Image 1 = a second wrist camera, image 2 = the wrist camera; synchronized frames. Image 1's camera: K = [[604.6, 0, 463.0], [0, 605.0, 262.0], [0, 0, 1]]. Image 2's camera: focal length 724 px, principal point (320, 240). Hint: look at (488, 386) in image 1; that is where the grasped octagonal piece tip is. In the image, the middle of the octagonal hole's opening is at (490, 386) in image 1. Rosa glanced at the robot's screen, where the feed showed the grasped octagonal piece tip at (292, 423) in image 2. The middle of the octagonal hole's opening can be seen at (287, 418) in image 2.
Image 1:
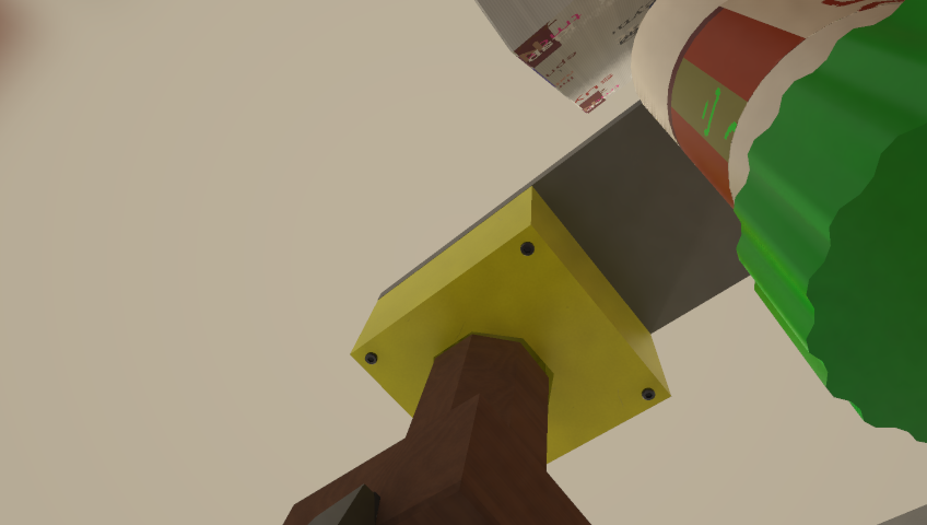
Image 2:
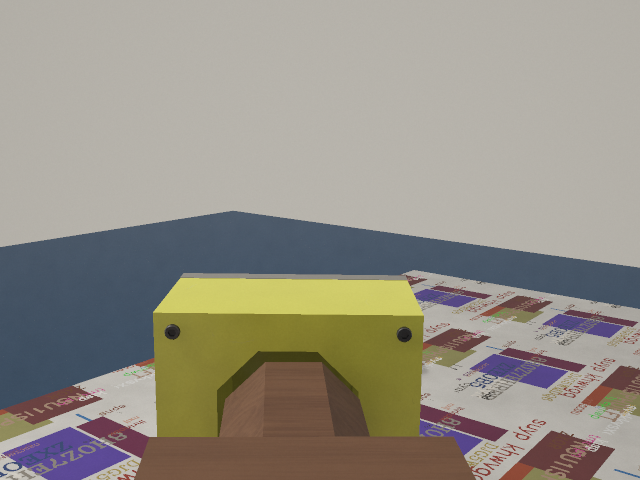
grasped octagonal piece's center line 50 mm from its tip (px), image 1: (468, 489)
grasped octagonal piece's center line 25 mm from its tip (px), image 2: (294, 467)
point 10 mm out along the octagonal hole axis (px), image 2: (285, 433)
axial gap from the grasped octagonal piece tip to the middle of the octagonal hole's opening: 2.4 mm
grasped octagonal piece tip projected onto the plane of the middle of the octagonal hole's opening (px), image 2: (292, 420)
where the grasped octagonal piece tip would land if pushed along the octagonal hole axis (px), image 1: (489, 382)
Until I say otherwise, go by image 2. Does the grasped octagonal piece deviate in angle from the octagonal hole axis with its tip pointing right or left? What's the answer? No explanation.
left
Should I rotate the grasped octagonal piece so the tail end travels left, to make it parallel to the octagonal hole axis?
yes
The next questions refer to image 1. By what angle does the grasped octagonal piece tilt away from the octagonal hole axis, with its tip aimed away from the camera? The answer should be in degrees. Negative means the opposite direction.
3
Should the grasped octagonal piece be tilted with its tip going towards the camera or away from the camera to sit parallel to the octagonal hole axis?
towards
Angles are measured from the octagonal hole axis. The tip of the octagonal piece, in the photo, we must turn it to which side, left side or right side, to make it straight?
left
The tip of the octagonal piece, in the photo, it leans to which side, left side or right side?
right
